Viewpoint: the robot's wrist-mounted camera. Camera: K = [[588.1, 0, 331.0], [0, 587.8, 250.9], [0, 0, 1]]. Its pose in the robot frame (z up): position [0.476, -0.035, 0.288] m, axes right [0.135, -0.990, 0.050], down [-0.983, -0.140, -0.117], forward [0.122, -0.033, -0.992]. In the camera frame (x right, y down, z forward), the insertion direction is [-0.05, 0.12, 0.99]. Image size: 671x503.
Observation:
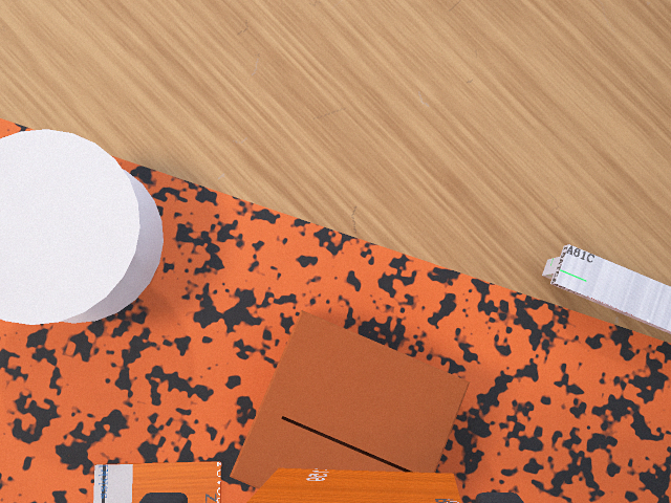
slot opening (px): (347, 445)
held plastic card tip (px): (364, 472)
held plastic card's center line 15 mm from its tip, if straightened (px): (370, 485)
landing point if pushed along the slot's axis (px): (352, 443)
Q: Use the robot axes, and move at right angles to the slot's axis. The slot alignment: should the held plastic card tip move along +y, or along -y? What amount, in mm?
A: 2 mm +y
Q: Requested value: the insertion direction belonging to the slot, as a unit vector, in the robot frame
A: [0.00, 0.00, -1.00]
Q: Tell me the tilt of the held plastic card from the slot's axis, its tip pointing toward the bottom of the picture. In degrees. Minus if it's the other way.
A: 0
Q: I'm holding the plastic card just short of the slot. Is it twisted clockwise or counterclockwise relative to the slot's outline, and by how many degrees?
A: Counterclockwise, 23 degrees.
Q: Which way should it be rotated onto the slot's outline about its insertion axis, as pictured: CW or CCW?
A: CW
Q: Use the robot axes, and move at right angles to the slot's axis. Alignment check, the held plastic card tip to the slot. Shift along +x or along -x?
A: -x
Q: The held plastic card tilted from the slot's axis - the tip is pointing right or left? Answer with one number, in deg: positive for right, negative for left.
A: 11
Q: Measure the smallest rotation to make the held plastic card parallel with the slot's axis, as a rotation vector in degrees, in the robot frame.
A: [11, 1, 0]
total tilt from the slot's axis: 11°
